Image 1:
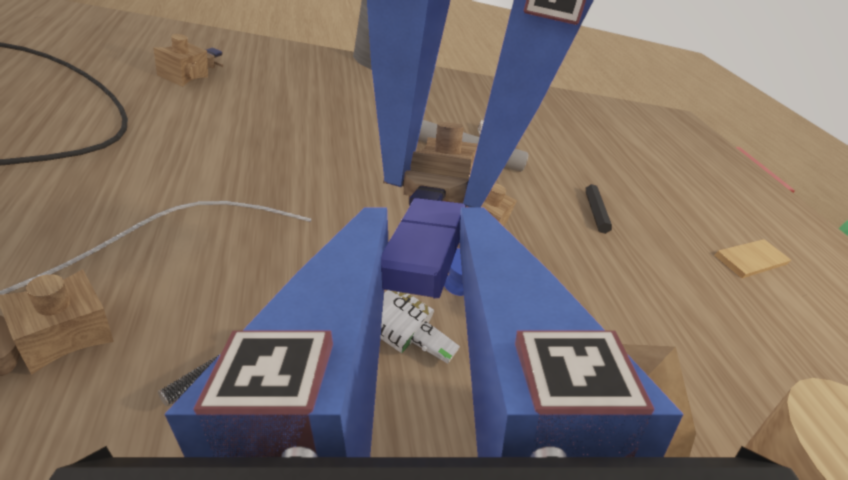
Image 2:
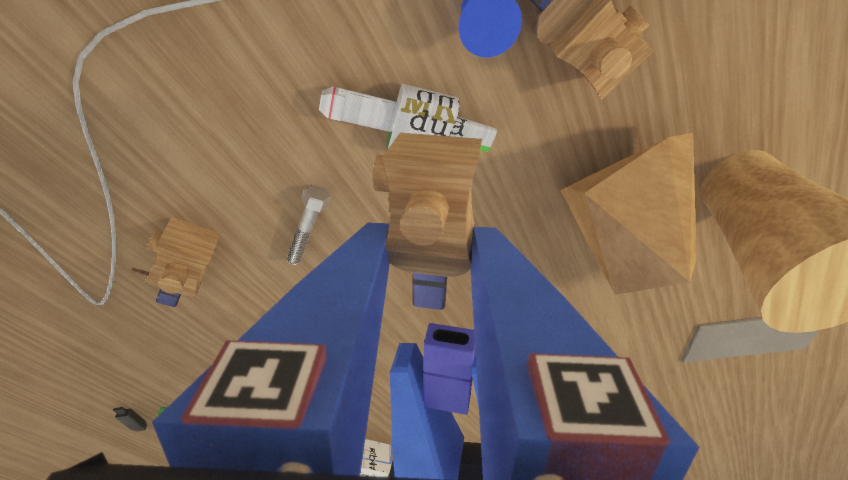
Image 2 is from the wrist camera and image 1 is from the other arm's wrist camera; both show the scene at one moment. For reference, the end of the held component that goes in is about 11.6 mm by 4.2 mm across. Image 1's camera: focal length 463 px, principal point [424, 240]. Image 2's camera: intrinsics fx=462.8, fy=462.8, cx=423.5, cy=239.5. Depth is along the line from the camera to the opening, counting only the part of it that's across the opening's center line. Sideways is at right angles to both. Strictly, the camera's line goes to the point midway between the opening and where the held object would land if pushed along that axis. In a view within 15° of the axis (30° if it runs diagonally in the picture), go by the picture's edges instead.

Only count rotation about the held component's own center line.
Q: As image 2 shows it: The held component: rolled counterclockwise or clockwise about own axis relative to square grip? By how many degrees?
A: clockwise, 8°
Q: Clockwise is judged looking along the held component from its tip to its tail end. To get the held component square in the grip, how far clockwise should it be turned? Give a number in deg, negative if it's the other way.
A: +8
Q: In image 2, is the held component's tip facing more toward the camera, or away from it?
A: away
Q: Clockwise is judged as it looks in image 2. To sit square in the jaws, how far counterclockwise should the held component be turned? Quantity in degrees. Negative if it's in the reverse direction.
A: +8
